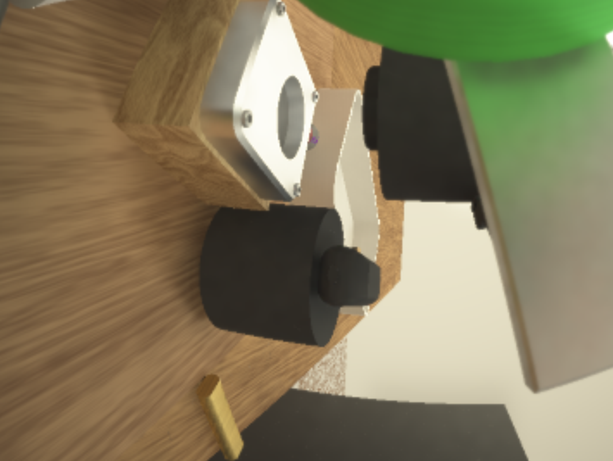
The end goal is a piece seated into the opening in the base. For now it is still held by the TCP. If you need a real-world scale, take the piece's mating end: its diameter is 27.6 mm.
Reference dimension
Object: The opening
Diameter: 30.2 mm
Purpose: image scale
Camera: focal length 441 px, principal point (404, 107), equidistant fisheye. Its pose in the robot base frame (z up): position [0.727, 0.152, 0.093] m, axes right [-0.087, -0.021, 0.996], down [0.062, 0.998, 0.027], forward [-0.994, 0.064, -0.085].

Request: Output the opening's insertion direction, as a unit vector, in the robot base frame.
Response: [0.00, 0.00, -1.00]

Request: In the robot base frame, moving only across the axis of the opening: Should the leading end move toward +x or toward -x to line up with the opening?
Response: -x

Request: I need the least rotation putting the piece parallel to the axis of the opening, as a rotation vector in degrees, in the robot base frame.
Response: [0, 0, 0]

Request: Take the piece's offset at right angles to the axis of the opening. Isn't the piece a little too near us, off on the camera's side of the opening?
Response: Yes

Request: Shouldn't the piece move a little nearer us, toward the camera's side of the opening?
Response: No

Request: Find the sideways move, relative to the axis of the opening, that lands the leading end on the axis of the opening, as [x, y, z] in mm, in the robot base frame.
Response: [-9.8, 4.8, 0.0]

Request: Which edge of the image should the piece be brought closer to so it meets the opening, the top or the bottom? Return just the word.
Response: bottom

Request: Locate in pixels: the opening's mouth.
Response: (292, 117)

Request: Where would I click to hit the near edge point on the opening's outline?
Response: (276, 117)

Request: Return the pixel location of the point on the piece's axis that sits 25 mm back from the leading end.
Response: (447, 110)

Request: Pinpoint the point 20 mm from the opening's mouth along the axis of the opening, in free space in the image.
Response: (346, 119)

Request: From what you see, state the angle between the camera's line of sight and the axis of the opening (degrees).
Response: 71°

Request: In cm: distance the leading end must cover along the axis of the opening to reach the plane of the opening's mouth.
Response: 2.97 cm

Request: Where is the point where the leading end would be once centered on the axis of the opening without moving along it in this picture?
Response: (373, 120)

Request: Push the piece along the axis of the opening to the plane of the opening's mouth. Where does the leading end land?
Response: (282, 105)

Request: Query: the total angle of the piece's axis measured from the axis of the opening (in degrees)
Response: 0°

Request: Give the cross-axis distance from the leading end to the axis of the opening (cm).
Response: 1.09 cm
